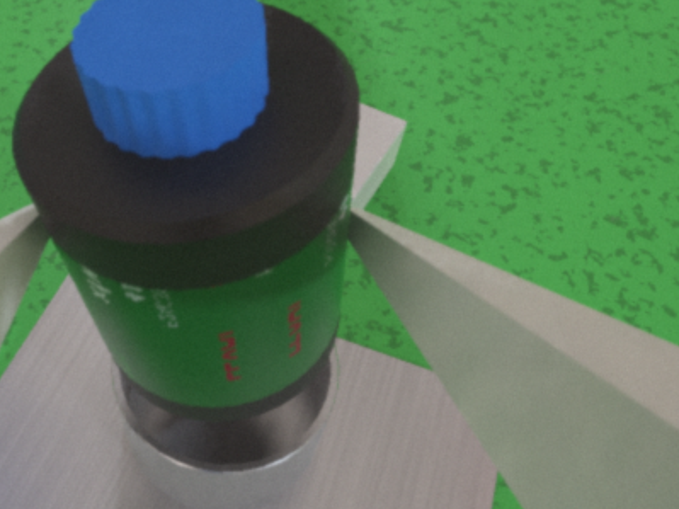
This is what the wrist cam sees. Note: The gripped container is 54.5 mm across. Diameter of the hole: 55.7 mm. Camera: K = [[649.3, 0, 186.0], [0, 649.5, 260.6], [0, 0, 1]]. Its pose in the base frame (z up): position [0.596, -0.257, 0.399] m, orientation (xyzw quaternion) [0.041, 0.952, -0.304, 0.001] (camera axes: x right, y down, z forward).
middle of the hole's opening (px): (224, 359)
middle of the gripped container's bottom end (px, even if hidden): (221, 314)
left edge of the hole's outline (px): (120, 354)
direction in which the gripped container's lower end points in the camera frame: [0.14, 0.57, 0.81]
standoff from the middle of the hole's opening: 21.7 mm
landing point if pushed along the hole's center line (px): (219, 356)
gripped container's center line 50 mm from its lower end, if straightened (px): (225, 168)
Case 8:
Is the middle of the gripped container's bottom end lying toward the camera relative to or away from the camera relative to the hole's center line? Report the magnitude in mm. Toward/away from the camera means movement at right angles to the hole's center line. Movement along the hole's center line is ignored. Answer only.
away, 0.7 mm
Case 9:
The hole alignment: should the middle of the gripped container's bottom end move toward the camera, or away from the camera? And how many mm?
toward, 0.7 mm
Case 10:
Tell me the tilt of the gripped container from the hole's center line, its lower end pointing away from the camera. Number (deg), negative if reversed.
0
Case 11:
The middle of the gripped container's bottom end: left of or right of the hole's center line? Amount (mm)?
left, 1.2 mm
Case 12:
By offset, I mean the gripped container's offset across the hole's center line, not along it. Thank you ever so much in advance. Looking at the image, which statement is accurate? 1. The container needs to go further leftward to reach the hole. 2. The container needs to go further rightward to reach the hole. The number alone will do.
2
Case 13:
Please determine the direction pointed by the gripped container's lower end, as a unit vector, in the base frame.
[-0.11, 0.01, -0.99]
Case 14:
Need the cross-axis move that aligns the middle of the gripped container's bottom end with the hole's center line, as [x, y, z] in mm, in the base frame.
[-1.1, 0.9, 0.0]
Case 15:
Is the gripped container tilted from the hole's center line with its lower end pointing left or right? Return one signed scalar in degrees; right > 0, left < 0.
6
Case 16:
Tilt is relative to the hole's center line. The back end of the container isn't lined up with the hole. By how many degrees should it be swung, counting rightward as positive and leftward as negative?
+6°
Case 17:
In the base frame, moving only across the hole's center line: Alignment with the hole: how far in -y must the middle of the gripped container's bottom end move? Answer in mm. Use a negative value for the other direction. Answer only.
-0.9
